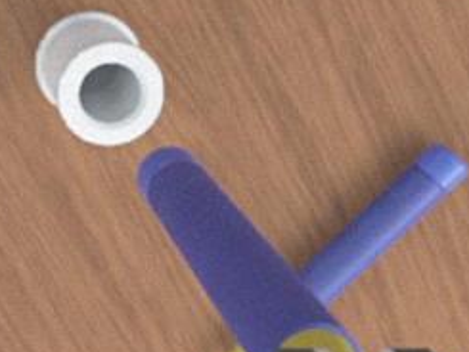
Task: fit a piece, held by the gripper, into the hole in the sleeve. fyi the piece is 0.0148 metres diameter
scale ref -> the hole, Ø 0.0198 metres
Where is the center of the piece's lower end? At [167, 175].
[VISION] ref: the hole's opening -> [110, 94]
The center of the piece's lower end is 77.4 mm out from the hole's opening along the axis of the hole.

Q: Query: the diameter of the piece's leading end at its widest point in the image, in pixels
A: 55 px
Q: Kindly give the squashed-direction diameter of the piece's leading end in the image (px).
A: 50 px
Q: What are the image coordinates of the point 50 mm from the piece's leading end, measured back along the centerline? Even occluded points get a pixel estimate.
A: [231, 259]
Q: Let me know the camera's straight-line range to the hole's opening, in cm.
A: 32.3 cm
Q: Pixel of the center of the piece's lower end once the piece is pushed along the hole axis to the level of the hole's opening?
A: [108, 94]
